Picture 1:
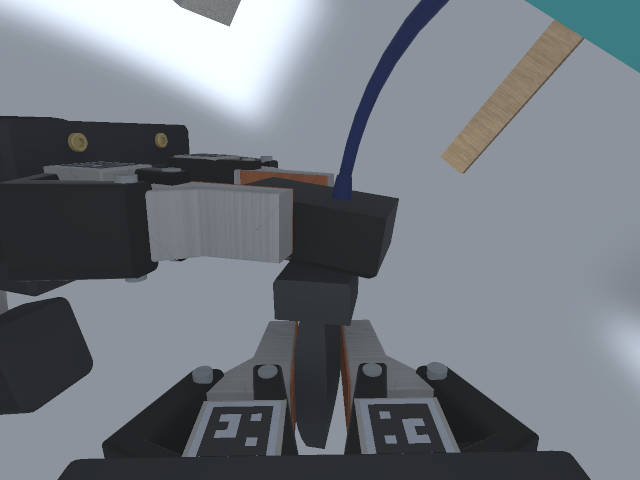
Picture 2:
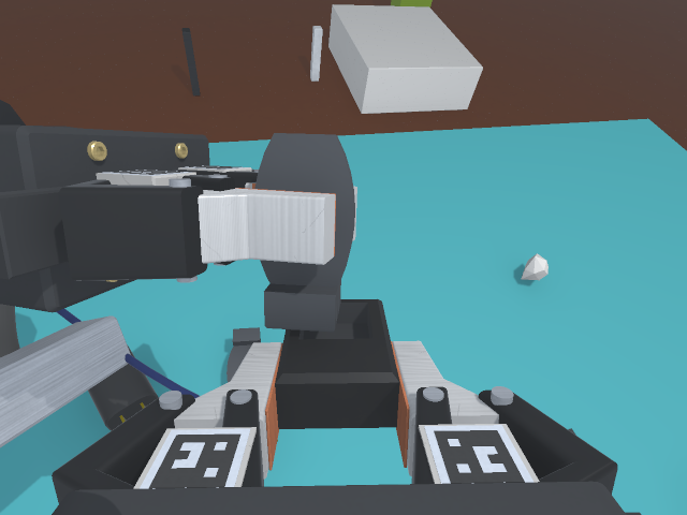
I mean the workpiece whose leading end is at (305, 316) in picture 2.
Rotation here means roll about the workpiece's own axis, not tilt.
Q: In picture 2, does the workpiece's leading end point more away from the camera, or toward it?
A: Away
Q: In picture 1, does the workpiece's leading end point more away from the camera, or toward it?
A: Toward
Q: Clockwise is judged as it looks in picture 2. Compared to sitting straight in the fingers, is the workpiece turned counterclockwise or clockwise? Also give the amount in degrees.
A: Counterclockwise, 11.7 degrees
